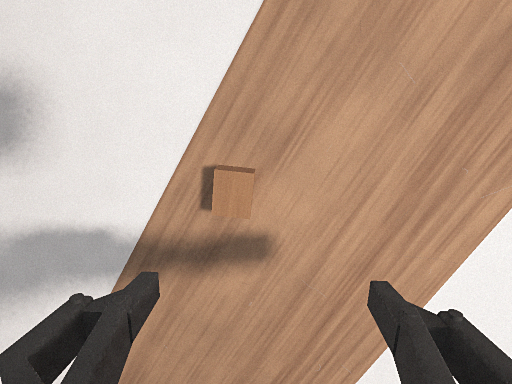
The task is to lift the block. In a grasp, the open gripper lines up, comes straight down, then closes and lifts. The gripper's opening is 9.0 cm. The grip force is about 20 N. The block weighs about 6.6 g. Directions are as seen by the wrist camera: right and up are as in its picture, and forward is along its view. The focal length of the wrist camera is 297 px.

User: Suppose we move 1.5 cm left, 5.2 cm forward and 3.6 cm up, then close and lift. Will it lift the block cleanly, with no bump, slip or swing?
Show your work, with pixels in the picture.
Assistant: Open fingertips: (162, 198) and (310, 203)
Their height above the table: 1.8 cm
Way in: clear.
Between the pads: nothing. They close 0.2 cm short of it.
Answer: No.

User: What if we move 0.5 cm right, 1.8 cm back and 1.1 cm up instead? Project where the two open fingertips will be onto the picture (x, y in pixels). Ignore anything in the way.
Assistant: (157, 269) and (400, 279)

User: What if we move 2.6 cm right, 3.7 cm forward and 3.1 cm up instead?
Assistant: (227, 208) and (390, 213)

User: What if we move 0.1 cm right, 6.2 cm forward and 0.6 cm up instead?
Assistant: (191, 245) and (332, 250)

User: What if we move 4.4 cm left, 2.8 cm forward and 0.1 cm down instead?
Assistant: (93, 269) and (263, 276)

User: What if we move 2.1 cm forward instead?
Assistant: (172, 272) and (352, 279)

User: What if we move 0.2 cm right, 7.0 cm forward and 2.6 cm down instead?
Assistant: (195, 291) and (331, 297)
